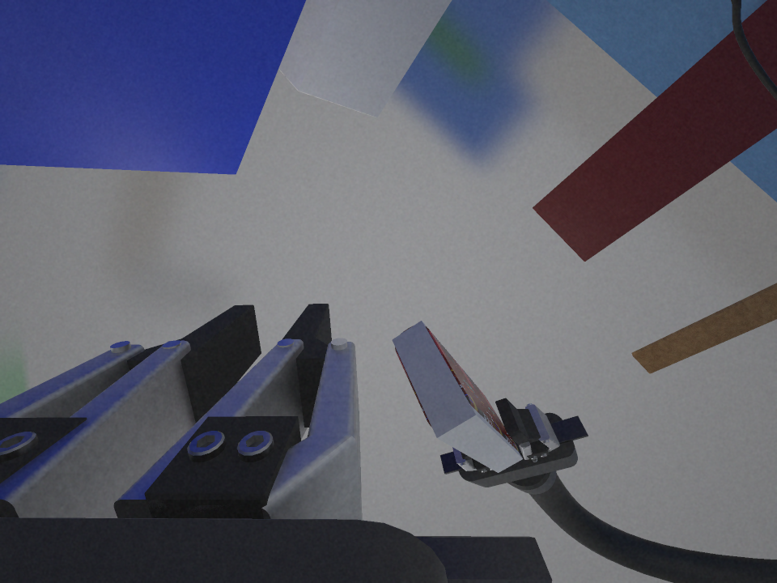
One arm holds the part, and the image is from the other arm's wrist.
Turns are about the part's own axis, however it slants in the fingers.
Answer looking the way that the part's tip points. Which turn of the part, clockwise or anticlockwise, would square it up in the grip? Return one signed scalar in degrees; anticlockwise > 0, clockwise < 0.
13
